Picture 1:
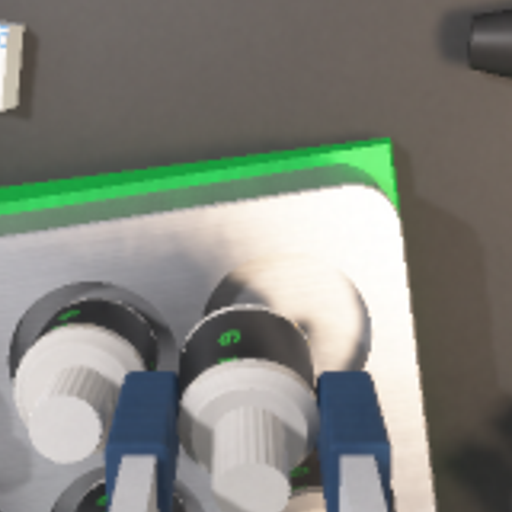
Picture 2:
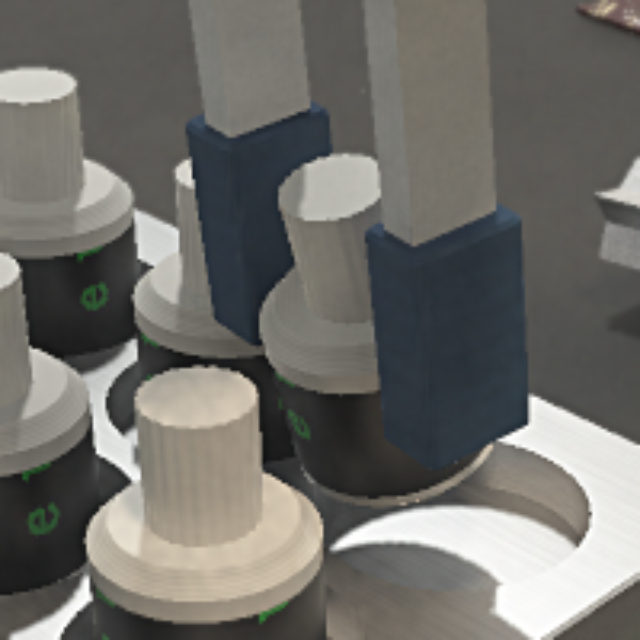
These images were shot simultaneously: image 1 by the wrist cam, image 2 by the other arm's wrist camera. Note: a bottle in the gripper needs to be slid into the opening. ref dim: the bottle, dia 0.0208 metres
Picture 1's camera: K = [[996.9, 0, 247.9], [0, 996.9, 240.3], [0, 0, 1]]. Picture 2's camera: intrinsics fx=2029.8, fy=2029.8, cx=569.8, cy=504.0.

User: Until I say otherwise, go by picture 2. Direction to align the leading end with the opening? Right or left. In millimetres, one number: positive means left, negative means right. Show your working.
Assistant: Leading end at [401, 449], opening at [452, 509]
Gap along the axis ≈ 4.5 mm
Pushed straight in, it lands at [401, 485]
Its miss has a component of 50.7 px left
Scale that way ≈ 9.69 px/mm
Offset = 50.7 / 9.69 = 5.2 mm
Answer: -5.2

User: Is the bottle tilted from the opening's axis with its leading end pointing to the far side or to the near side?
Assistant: Far side

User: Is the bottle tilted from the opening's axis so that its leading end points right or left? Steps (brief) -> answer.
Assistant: Leading end at [401, 449]
30 mm back along its center line: [340, 213]
If it were straight, that would be at [401, 180]
The difference has a component of 59.9 px left
At about 10.71 px/mm, that's 59.9 / 10.71 = 5.6 mm
Its back end leans asin(5.6 / 30) = 11° that way, so its leading end points right
Answer: Right

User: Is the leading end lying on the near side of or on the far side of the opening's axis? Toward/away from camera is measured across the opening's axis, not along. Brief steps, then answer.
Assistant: Picture 2: leading end at [401, 449], opening at [452, 509]
Picture 1: leading end at [246, 353], opening at [286, 335]
Let g be the gap along the axis, d the offset away from picture 2's camera, and s the offset to the right in picture 2
s ≈ -5.2 mm
In picture 2 it looks 6.1 mm out along the axis: 0.83 g + 0.55 d + 0.01 s = 6.1
In picture 1 it looks 2.1 mm out along the axis: 0.31 g - 0.67 d - 0.68 s = 2.1
Solving: g = 4.6 mm, d = 4.3 mm
Answer: Far side
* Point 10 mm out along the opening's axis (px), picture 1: [288, 355]
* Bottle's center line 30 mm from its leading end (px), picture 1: [251, 477]
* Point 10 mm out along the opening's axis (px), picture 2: [453, 425]
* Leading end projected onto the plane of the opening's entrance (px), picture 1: [246, 344]
